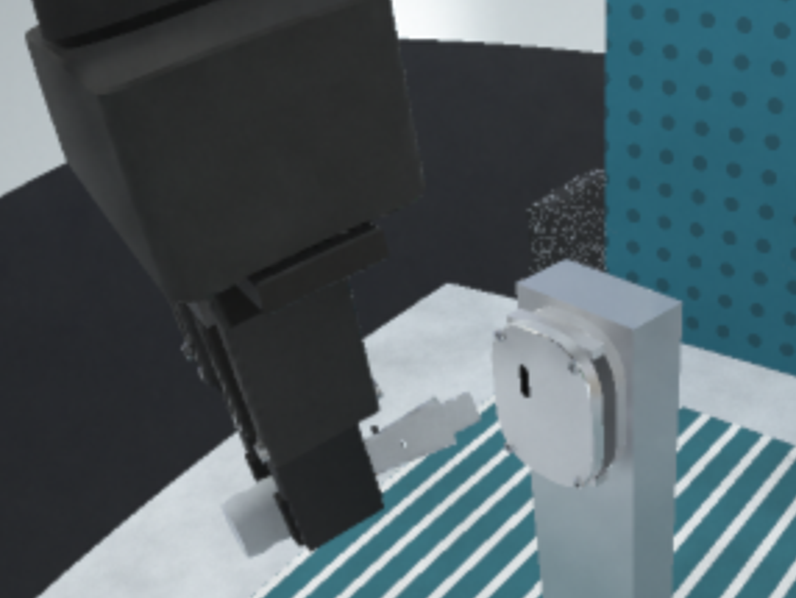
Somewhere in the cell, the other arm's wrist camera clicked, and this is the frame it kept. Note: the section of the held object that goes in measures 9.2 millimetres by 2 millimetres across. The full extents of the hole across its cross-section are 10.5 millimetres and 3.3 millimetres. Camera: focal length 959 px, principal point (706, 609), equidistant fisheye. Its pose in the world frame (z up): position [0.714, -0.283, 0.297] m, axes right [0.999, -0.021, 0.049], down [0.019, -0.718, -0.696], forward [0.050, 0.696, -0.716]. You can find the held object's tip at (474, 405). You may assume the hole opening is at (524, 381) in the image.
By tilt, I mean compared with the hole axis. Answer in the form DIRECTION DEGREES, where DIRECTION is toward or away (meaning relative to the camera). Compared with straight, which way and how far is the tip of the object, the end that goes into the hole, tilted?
toward 10
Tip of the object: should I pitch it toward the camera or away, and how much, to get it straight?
Away, 10°
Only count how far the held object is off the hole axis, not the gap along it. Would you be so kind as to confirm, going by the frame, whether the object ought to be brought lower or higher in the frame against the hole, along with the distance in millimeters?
Lower, 1 mm
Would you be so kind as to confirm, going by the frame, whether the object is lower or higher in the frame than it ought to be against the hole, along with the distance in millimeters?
Higher, 1 mm
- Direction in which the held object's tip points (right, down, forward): [0.74, -0.49, 0.45]
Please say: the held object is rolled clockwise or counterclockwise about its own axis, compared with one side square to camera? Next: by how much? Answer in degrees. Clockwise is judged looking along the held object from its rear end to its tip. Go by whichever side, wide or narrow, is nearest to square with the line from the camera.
Unclear from this view: somewhere between 21° clockwise and 15° counterclockwise. I'd look again from closer, or from another side.
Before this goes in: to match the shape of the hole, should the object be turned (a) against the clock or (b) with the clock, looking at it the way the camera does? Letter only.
b
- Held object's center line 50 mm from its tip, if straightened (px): (329, 496)
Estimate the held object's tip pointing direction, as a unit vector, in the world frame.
[0.75, 0.65, 0.05]
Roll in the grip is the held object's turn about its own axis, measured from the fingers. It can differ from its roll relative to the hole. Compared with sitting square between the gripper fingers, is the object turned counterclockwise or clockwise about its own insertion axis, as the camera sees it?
Counterclockwise
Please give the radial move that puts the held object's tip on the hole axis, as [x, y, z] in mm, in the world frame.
[1.6, -1.2, -0.3]
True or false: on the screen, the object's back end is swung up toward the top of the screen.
True
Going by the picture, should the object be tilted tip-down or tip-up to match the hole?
tip-up
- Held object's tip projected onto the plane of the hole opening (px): (519, 378)
